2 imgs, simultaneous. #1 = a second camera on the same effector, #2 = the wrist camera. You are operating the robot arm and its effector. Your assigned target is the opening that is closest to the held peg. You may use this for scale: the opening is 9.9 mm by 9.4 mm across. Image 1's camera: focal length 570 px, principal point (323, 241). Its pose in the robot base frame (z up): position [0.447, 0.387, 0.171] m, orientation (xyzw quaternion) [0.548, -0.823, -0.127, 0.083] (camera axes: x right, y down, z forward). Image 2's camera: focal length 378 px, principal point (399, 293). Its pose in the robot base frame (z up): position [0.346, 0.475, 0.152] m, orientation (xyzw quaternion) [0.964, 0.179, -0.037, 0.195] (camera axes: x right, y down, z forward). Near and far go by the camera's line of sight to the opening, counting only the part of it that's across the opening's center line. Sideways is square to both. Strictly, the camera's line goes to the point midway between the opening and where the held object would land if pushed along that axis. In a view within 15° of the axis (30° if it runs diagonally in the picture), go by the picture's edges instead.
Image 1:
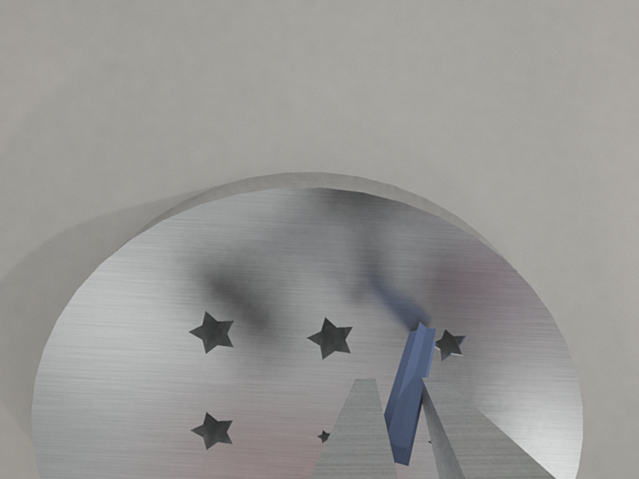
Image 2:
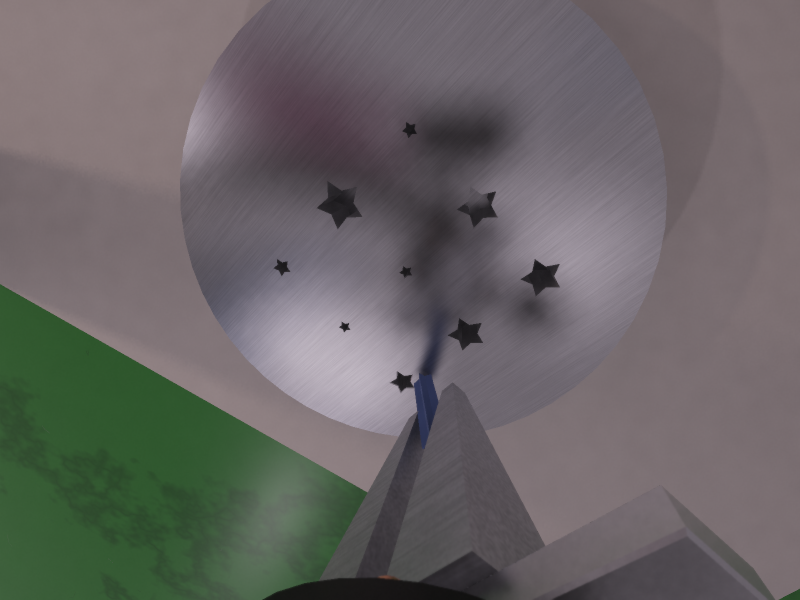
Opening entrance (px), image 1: (449, 345)
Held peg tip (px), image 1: (424, 334)
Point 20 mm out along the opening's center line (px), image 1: (465, 382)
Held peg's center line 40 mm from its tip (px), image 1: (400, 423)
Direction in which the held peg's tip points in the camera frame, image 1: [0.29, -0.35, 0.89]
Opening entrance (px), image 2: (403, 382)
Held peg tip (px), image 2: (423, 381)
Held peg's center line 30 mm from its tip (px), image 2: (430, 413)
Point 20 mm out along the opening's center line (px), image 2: (395, 414)
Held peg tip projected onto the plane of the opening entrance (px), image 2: (424, 378)
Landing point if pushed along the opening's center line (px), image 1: (422, 330)

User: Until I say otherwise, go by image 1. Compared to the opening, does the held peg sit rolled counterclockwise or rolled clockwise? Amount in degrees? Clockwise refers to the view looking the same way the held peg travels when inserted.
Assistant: Counterclockwise, 4°

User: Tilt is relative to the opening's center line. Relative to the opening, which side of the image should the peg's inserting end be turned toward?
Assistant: Left

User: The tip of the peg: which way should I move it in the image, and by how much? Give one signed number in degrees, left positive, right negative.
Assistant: 17°

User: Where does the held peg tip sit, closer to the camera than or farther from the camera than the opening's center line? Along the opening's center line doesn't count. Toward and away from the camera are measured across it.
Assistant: Closer

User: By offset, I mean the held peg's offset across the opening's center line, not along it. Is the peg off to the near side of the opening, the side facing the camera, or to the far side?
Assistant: near
